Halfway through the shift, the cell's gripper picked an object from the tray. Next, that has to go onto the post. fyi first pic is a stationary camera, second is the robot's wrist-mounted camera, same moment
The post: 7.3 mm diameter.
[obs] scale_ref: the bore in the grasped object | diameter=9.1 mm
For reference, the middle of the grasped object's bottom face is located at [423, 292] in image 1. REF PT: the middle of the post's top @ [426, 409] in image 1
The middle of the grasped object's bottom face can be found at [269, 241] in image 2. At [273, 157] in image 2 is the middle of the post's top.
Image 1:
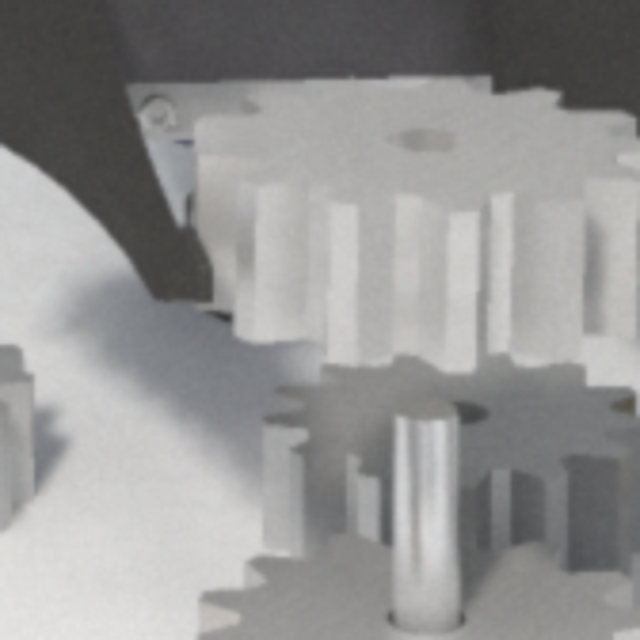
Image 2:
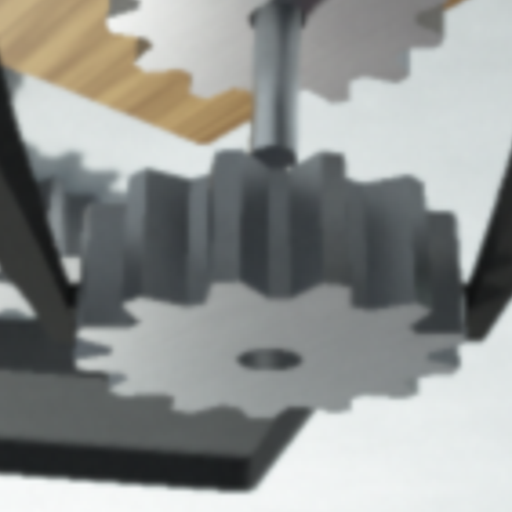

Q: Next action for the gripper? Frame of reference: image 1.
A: It's lined up and straight, so guide it straight on.

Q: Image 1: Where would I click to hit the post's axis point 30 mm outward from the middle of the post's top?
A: [425, 155]

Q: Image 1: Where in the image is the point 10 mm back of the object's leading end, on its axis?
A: [425, 207]

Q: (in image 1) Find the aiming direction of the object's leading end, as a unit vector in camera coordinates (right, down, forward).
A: [-0.02, 0.99, 0.12]

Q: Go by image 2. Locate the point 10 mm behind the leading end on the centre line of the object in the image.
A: [269, 306]

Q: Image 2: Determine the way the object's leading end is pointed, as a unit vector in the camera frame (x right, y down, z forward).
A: [0.00, -0.95, 0.30]

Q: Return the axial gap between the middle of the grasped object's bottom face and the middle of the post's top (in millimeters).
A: 13.8

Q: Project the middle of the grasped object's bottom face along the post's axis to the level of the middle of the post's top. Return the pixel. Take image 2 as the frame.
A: [272, 156]

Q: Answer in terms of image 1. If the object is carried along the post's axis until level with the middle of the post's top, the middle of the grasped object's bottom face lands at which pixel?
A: [423, 408]

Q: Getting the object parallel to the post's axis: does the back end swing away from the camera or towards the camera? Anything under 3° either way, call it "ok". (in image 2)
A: ok
